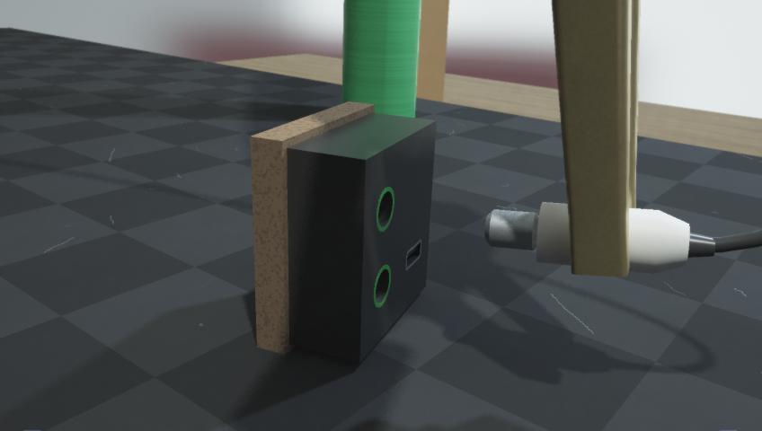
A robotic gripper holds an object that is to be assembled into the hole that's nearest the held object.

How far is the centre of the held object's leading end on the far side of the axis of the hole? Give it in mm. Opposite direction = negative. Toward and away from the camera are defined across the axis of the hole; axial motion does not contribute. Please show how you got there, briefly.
Tip at (487, 227), hole at (385, 209)
Gap along the axis ≈ 29.7 mm
Pushed straight in, it lands at (385, 209)
Its miss has a component of 0.1 px farther from the camera
Scale that way ≈ 1.25 px/mm
Offset = 0.1 / 1.25 = 0.1 mm
=> 0.1
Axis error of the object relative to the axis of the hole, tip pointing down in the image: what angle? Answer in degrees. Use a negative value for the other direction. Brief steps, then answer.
Tip at (487, 227)
30 mm back along its center line: (604, 237)
If it were straight, that would be at (603, 248)
The difference has a component of 10.6 px up in the image
At about 3.95 px/mm, that's 10.6 / 3.95 = 2.7 mm
Its back end leans asin(2.7 / 30) = 5° that way, so its tip points down in the image
=> 5
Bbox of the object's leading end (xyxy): [484, 214, 489, 240]
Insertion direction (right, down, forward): [-0.92, -0.17, 0.36]
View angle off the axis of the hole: 69°
